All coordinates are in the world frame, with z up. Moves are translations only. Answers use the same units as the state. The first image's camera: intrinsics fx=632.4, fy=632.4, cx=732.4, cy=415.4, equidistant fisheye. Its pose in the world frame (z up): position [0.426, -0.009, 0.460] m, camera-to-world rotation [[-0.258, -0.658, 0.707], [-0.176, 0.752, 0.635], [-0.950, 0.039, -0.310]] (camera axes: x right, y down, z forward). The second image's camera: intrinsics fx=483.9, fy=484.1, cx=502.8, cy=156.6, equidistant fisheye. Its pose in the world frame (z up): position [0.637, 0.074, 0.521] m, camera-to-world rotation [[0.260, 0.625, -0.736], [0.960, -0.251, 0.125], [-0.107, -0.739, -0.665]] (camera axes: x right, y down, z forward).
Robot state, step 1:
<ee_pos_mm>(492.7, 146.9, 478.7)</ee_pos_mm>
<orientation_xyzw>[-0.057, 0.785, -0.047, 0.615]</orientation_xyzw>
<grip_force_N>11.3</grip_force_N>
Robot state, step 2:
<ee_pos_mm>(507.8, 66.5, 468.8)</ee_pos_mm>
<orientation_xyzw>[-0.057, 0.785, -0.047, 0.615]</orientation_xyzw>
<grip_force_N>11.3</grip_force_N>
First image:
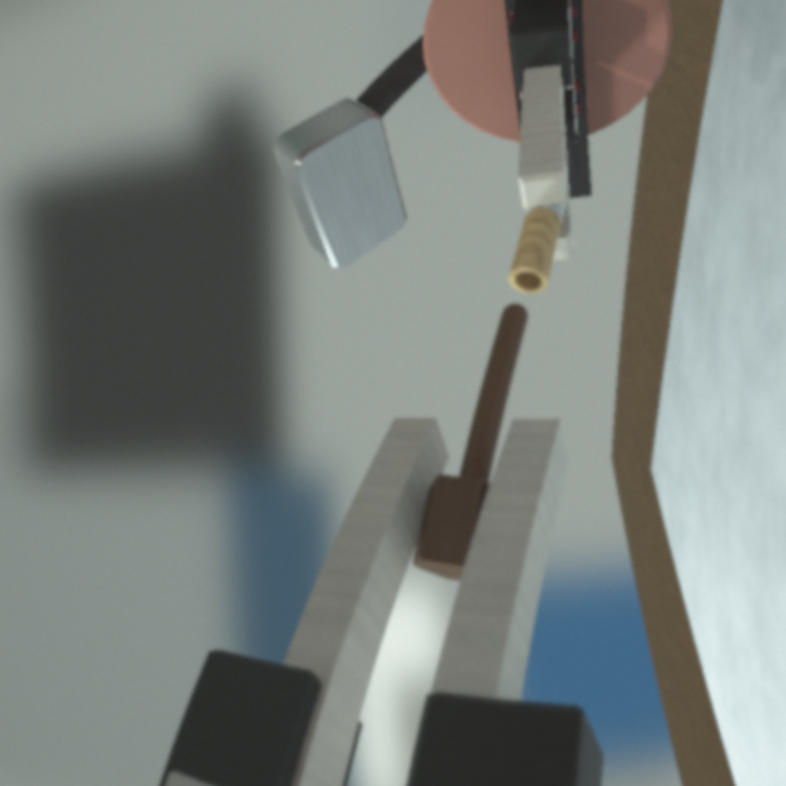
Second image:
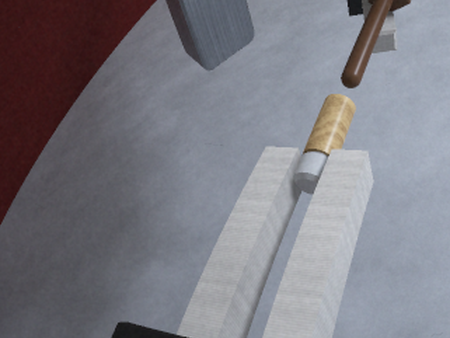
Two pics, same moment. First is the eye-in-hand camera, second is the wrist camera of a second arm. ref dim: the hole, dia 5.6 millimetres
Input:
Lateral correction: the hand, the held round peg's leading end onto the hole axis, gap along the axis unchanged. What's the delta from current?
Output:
(-0.4, -0.6, -1.0)
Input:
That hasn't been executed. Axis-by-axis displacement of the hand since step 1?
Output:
(15.1, -80.4, -9.9)
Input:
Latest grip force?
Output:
11.3 N
